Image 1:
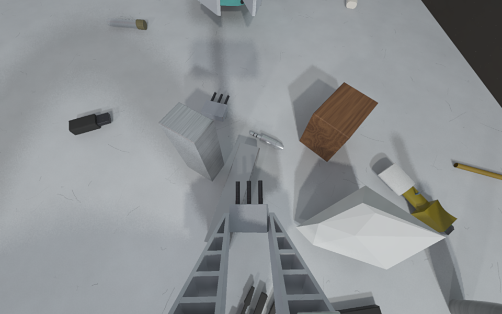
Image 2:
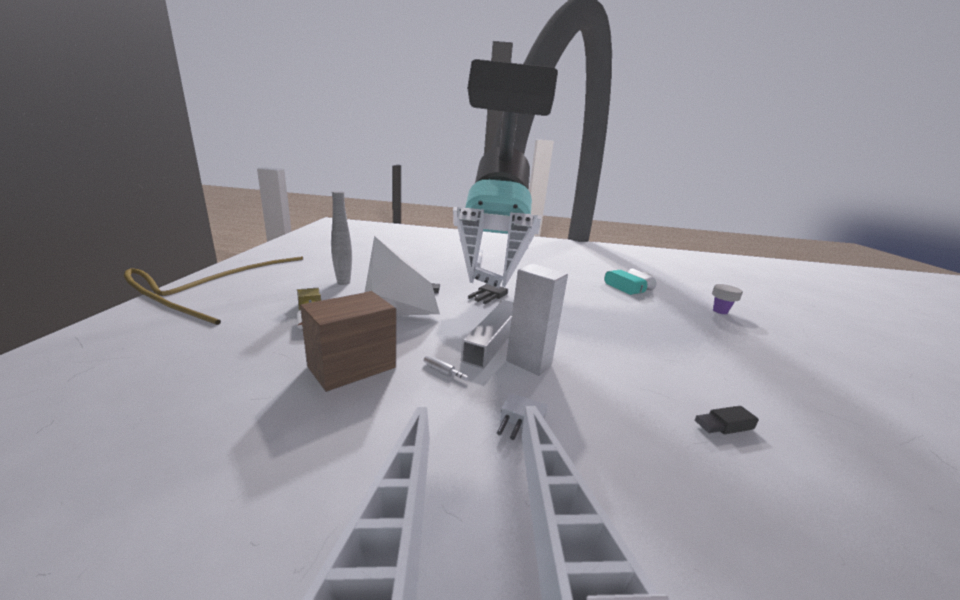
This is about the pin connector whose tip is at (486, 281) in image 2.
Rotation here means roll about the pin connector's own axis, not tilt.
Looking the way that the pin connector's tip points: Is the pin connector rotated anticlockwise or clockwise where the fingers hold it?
Anticlockwise
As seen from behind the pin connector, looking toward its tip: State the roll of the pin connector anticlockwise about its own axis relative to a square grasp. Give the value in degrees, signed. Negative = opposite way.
14.5
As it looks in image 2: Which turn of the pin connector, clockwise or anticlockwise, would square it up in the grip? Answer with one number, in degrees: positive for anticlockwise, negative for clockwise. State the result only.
14.5
